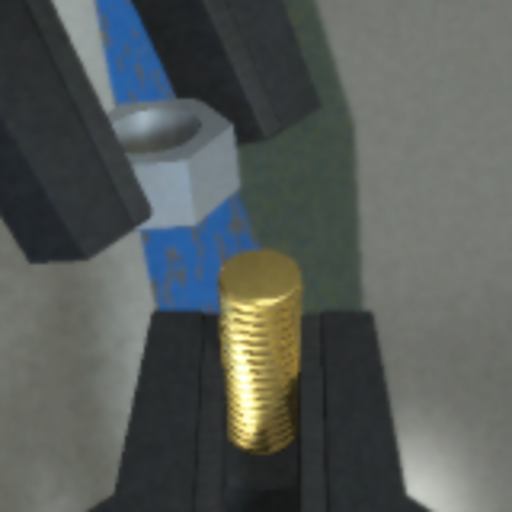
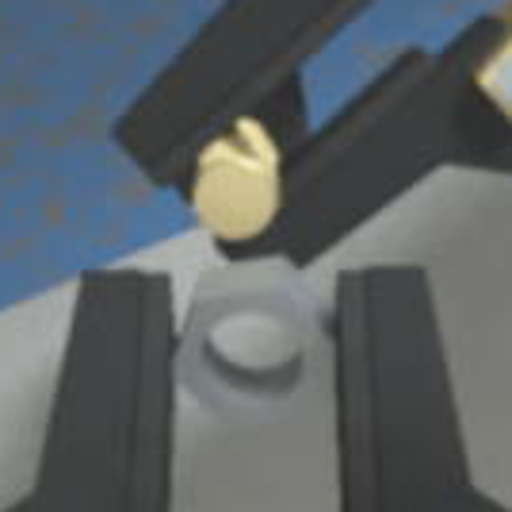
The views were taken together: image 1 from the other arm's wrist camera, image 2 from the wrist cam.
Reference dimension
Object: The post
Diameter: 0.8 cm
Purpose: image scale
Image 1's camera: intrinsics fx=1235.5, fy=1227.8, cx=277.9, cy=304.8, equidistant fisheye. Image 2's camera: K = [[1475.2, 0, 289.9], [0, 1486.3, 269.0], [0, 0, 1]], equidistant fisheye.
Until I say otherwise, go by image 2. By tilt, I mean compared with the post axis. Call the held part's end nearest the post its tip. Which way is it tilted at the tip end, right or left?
right
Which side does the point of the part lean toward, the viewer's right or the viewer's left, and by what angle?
The viewer's right, 3°
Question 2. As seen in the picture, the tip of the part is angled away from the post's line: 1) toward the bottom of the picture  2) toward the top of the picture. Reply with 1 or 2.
2
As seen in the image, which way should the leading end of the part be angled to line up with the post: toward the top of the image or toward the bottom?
bottom
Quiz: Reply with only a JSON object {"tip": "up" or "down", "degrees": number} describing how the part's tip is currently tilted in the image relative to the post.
{"tip": "up", "degrees": 9}
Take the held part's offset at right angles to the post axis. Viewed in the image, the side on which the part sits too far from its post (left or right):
Right
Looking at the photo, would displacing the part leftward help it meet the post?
Yes
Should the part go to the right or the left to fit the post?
It should go to the left.
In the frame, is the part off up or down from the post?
down
